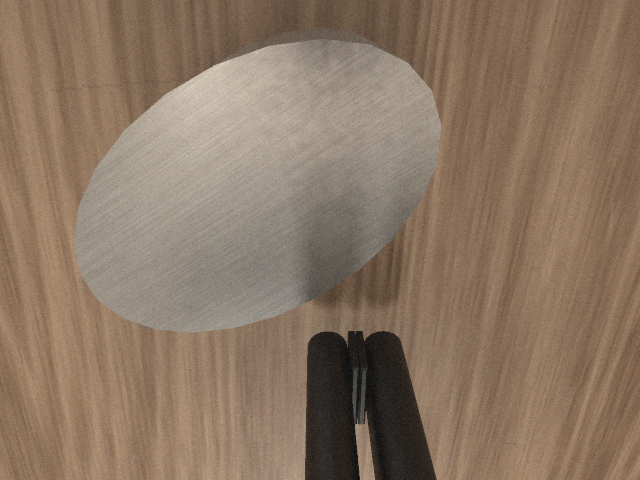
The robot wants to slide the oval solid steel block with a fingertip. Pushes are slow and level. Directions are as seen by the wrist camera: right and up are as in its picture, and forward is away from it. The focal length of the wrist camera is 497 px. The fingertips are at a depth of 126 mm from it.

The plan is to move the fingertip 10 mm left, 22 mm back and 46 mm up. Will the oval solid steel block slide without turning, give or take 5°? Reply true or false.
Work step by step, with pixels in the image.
The push goes from [354, 357] to [315, 163].
In the image, it goes mostly up.
The center of mass is at [260, 171]. Projected to the push's height, it's at [264, 157].
The push's line passes right of the center of mass.
Pushing up, right of the center of mass, turns it counterclockwise.
Answer: false
